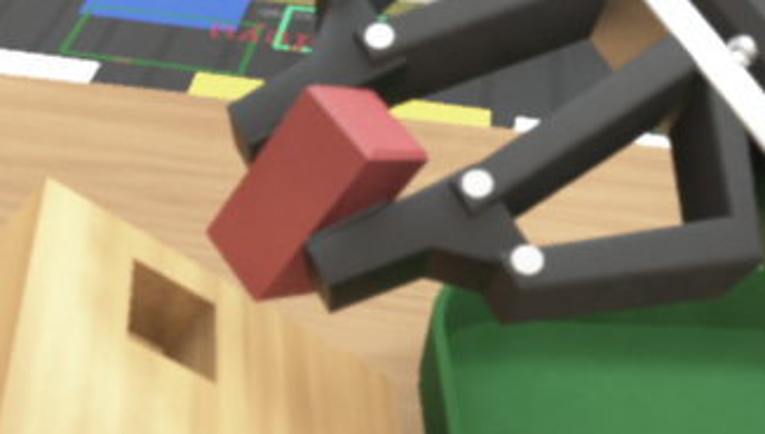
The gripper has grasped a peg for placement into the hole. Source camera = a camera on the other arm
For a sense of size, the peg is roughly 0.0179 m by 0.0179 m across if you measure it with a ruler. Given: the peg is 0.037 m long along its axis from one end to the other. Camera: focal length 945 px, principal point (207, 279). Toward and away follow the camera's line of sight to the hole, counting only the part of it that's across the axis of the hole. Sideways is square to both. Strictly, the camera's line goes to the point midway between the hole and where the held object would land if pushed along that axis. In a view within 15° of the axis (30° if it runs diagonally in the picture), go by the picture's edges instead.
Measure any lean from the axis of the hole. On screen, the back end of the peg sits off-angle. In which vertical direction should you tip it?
Down

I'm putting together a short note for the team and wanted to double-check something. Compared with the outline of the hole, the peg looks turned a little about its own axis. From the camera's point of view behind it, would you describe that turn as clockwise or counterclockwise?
Counterclockwise

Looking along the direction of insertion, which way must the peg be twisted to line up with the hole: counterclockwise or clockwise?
clockwise

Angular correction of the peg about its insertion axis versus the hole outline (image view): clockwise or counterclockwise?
clockwise

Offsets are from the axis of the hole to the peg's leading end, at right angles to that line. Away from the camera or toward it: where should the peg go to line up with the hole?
Toward it

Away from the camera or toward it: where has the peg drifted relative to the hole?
Away from it

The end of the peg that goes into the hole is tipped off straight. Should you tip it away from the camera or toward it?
toward
